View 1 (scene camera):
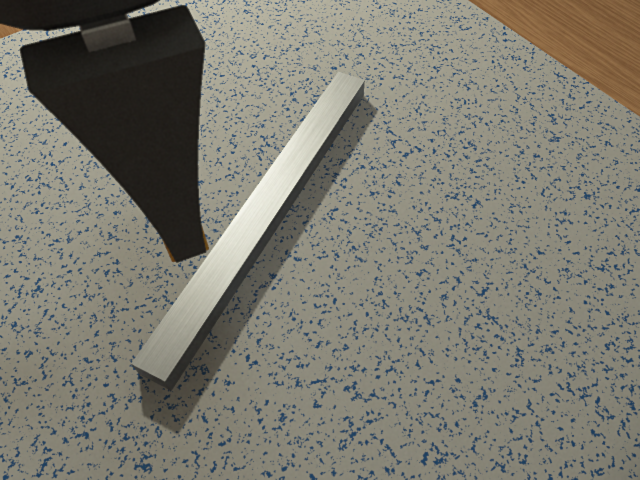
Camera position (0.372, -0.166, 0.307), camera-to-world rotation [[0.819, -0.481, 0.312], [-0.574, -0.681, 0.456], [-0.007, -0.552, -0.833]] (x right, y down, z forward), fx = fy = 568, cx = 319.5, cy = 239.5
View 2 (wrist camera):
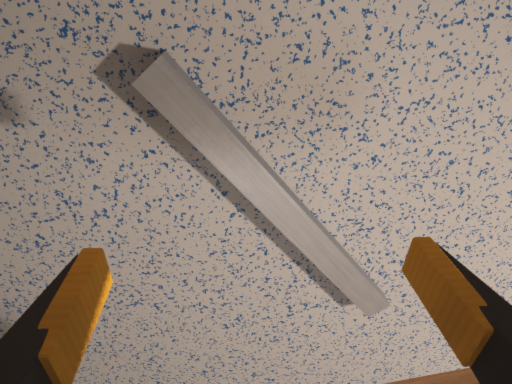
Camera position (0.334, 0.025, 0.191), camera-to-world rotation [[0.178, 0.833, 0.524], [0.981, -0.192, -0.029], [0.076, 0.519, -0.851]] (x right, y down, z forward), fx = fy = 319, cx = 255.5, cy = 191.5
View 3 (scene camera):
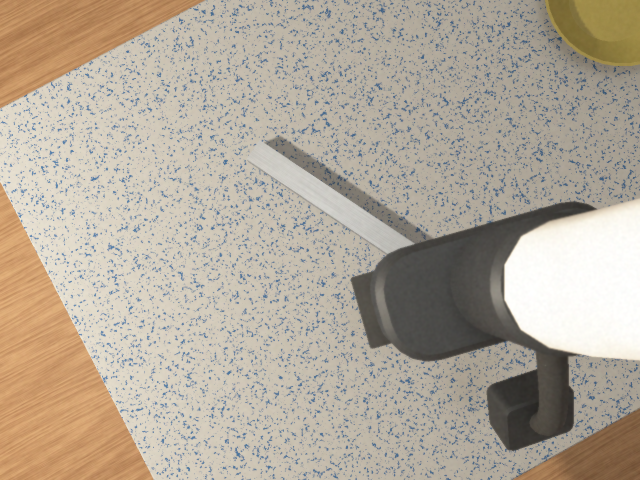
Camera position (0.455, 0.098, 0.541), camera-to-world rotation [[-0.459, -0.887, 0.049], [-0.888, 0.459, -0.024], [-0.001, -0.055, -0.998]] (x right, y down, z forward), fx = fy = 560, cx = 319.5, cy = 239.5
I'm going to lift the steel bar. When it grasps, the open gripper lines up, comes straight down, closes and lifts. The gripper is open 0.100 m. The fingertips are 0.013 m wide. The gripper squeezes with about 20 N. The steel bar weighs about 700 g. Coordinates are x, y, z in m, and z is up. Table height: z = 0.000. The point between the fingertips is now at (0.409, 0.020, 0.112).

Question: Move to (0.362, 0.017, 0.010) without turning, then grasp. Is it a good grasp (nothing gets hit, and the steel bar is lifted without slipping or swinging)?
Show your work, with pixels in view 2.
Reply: Open fingertips: (127, 61) and (316, 63)
Their height above the table: 0.010 m
Way in: clear.
The fingers overlap it by 0.005 m from their tips.
They only catch its edge, so the first finger pushes it aside.
Answer: No.
